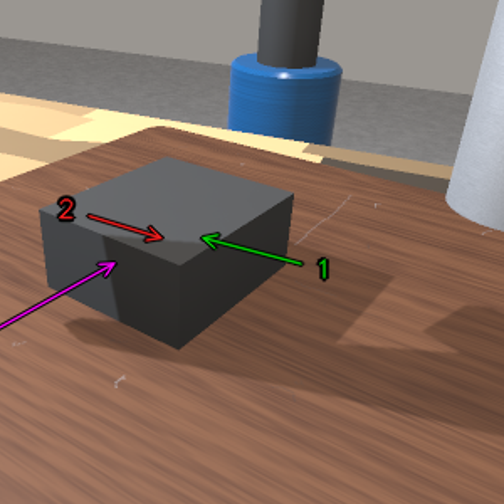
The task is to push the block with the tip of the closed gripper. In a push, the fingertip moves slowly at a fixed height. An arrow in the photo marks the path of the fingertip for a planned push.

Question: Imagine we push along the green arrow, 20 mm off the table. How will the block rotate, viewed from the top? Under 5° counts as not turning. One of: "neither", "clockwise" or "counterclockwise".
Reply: neither
